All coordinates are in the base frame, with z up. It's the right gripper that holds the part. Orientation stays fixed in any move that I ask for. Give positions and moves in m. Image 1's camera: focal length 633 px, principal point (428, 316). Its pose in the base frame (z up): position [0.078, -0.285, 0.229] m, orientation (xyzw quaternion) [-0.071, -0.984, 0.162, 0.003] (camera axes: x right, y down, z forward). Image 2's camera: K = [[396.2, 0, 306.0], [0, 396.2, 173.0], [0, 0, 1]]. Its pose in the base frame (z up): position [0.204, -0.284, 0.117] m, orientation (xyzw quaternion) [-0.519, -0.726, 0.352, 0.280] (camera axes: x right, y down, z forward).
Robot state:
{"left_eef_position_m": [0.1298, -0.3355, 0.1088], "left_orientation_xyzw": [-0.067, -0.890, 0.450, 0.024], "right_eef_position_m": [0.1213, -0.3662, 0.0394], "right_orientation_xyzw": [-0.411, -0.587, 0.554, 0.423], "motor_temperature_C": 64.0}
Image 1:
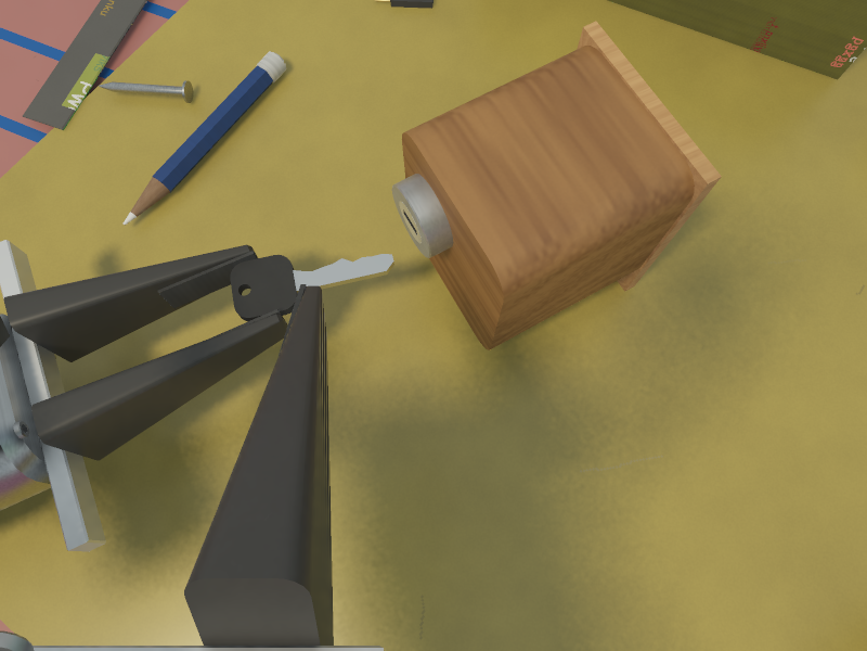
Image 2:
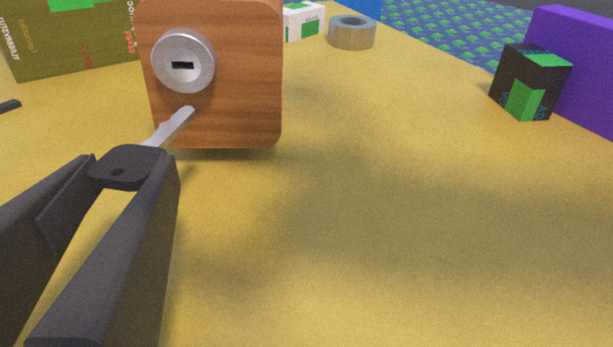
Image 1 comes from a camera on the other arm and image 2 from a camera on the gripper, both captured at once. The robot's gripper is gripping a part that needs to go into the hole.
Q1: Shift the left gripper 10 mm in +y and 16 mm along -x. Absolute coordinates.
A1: [0.1138, -0.3255, 0.1088]
